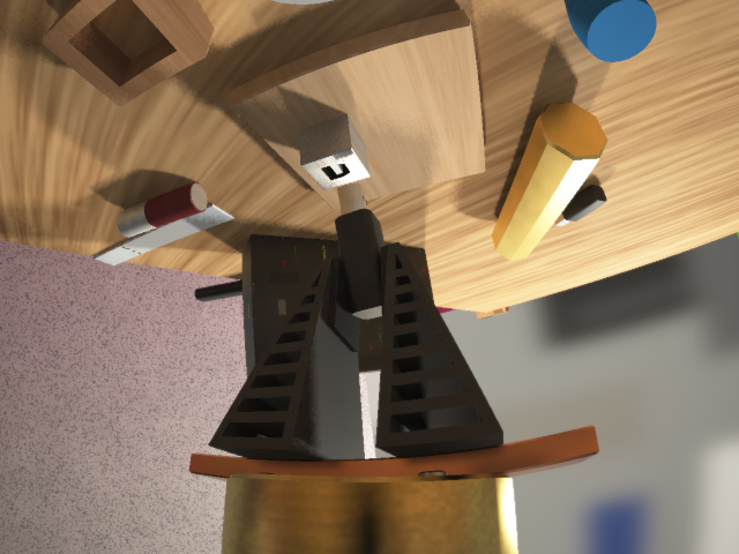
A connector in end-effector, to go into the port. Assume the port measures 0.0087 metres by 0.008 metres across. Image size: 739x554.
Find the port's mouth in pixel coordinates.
x=336, y=171
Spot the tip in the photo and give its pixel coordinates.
x=351, y=189
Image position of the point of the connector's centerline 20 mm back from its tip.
x=362, y=243
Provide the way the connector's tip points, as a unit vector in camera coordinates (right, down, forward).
[-0.18, -0.94, 0.30]
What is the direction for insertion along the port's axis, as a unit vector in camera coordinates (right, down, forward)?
[-0.12, -0.95, 0.29]
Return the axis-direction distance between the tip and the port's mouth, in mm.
7
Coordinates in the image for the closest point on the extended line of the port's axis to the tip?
x=338, y=187
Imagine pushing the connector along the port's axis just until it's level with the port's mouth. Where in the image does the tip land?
x=349, y=173
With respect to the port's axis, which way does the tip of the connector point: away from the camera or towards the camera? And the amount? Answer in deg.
1.2 deg away
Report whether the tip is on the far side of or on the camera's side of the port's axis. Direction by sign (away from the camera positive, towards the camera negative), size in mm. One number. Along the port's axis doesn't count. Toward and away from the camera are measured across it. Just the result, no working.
2
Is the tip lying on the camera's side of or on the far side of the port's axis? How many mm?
2 mm to the far side
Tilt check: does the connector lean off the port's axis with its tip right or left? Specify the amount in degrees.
3.6 deg left
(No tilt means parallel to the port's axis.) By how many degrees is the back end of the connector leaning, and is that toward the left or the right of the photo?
3.6°, toward the right.
